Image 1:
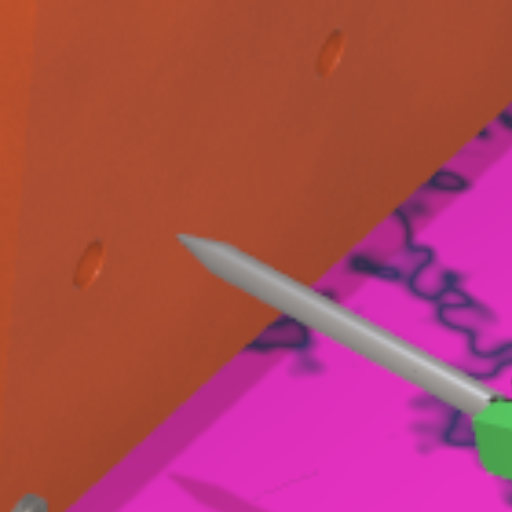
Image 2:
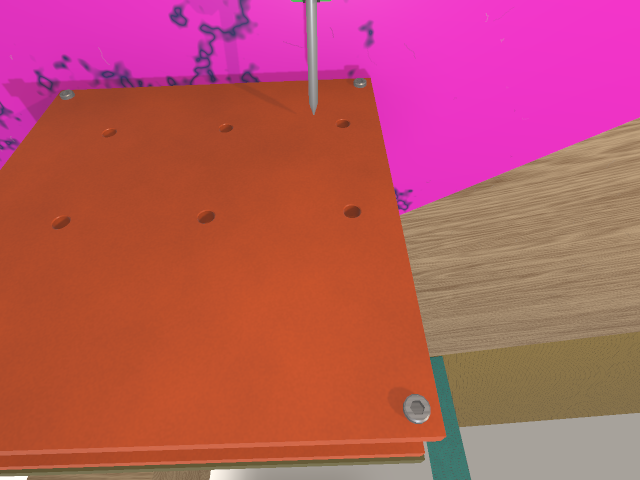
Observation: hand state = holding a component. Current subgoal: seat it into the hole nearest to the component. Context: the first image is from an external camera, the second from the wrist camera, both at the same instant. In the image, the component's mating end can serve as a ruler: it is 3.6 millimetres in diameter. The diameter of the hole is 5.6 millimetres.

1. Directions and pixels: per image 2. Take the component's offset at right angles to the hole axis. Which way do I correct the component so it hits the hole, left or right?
right

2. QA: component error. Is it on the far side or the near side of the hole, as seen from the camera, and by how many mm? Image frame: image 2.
Far side, 1 mm

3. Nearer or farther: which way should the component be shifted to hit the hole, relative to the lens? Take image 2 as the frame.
Nearer

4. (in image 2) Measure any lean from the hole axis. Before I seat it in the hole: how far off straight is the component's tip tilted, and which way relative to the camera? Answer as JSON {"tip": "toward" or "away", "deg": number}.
{"tip": "toward", "deg": 4}

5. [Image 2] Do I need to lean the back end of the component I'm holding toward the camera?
Yes.
